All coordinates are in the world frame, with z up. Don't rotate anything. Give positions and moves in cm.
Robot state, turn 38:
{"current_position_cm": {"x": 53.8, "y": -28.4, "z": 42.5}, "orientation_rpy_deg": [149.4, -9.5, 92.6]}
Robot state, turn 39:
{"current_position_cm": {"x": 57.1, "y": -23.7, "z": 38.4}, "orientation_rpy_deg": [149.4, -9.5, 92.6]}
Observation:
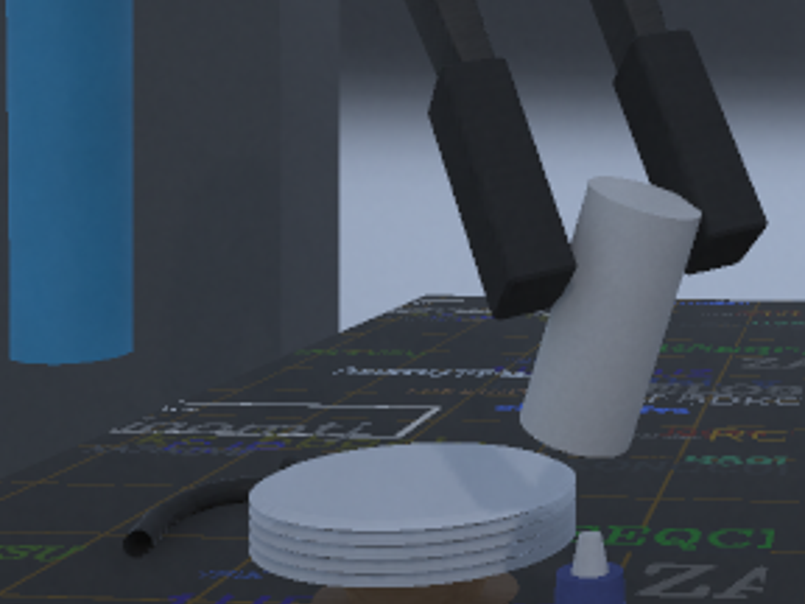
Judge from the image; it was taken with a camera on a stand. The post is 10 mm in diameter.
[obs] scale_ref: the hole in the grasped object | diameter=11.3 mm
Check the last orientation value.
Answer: [149.4, -9.5, 92.6]
